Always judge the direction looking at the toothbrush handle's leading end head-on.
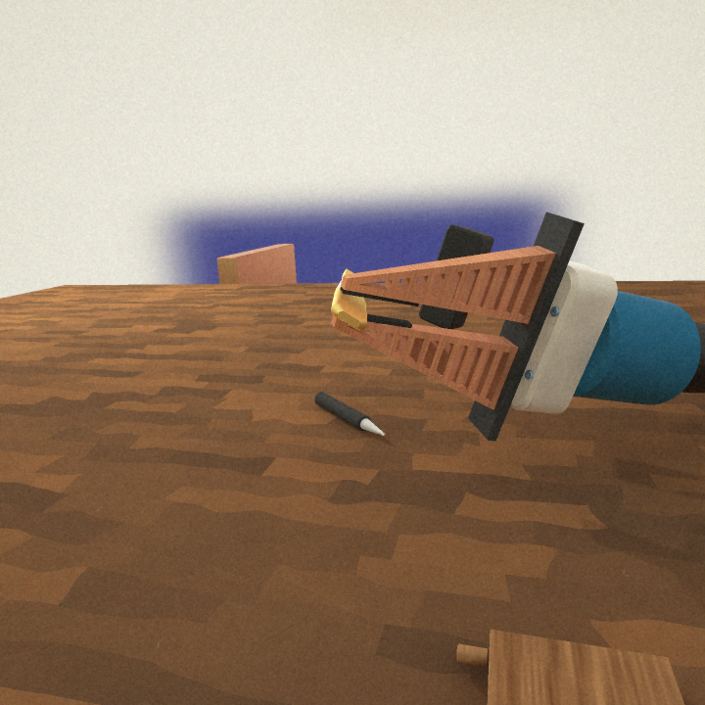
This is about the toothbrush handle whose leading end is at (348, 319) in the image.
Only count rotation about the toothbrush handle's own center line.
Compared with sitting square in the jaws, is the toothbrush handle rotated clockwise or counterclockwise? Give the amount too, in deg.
Clockwise, 17°

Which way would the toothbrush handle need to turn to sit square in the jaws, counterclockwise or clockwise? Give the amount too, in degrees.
Counterclockwise, 17°
